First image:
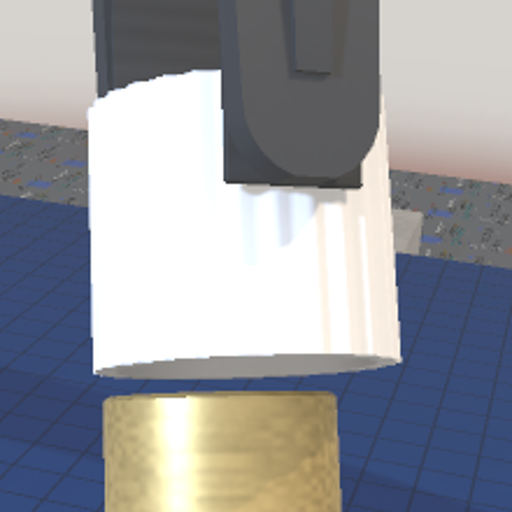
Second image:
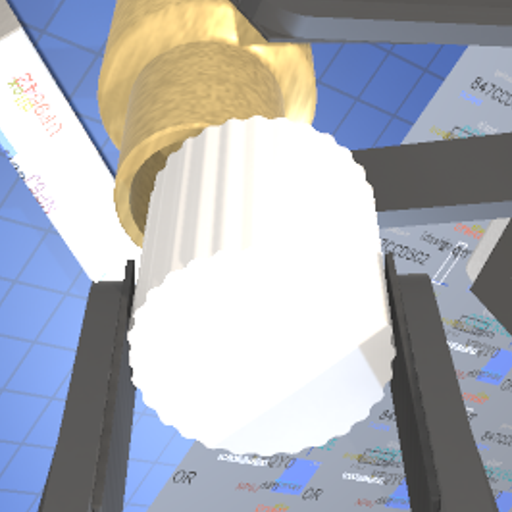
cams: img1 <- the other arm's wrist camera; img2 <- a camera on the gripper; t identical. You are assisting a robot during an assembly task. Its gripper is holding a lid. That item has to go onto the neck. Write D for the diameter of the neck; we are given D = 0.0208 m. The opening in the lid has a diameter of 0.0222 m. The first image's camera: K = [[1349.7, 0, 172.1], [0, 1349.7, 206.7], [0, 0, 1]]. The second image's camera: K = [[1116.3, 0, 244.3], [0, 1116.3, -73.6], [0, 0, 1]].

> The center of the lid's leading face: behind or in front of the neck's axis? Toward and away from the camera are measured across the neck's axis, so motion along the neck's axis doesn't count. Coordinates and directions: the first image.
in front
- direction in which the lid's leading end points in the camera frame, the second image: [0.02, -0.38, 0.93]
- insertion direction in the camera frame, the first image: [0.02, 0.98, -0.17]
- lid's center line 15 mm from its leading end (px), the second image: x=261, y=302
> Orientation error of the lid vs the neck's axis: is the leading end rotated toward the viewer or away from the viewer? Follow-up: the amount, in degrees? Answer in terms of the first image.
toward, 1°
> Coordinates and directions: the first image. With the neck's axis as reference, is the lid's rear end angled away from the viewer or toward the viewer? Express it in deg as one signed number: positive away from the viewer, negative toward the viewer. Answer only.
1
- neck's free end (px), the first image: x=219, y=395
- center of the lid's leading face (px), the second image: x=262, y=212
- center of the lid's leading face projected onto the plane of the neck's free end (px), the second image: x=261, y=202
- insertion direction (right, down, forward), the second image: [-0.01, -0.38, 0.93]
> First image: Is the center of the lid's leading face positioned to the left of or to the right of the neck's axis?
right
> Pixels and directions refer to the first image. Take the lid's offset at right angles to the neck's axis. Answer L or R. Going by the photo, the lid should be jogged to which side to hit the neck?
L
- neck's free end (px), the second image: x=201, y=200
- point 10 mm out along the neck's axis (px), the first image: x=216, y=283
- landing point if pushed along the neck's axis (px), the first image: x=247, y=392
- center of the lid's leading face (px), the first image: x=246, y=368
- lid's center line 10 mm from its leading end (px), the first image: x=241, y=251
